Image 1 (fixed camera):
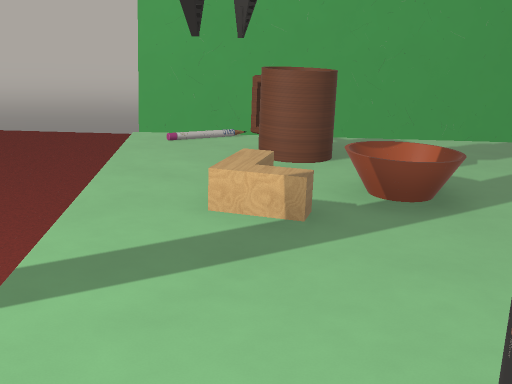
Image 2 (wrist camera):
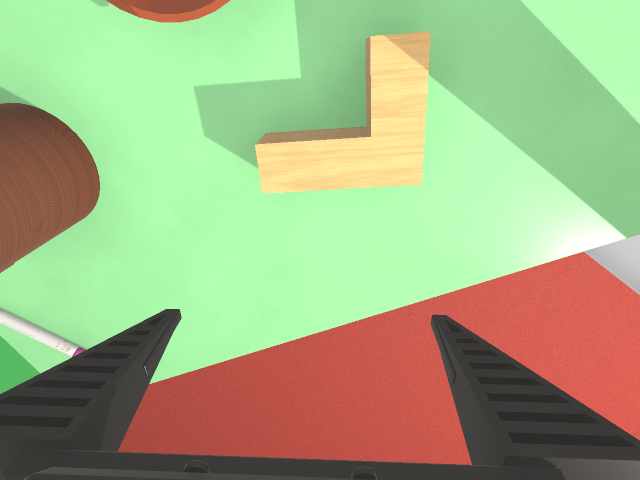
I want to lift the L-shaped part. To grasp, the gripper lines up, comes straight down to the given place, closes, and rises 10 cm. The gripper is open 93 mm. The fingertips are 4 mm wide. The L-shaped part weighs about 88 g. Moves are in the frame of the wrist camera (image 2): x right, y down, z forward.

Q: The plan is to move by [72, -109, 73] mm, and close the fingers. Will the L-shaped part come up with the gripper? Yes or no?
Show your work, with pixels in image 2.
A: Open fingertips: [353, 100] and [516, 101]
Their height above the table: 16 mm
Way in: clear.
The fingers overlap it by 18 mm from their tips.
Width at the pads: 30 mm
Once gripped, the pads press on it about 5° from head-on.
Weight: about 88 g
Center of mass: [356, 134], 29 mm horizontally from the middle of where it's gripped
The pads can hold that.
Answer: Yes

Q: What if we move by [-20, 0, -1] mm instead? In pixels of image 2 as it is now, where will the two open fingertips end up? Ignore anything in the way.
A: [127, 313] and [377, 319]

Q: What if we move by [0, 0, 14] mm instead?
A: [194, 306] and [419, 311]
